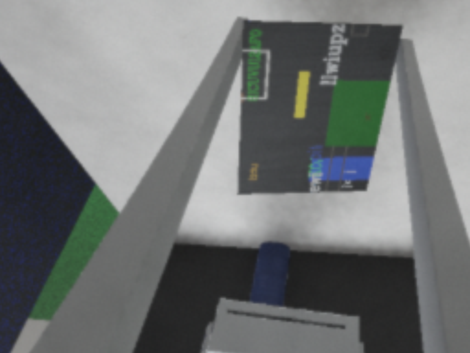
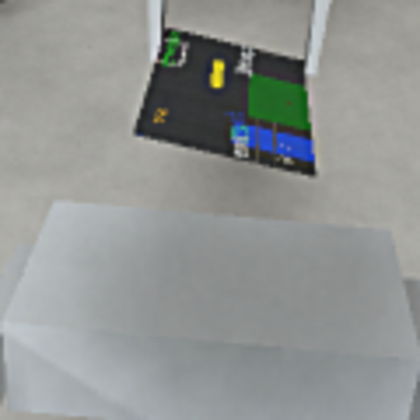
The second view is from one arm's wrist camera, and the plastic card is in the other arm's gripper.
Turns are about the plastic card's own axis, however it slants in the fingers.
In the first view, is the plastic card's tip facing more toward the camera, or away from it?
Away
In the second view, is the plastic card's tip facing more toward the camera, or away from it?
Toward
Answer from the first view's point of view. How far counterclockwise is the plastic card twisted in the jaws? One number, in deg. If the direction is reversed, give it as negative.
9.5
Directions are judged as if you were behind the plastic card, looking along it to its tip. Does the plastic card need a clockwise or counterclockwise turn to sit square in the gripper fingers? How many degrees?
9.5° clockwise
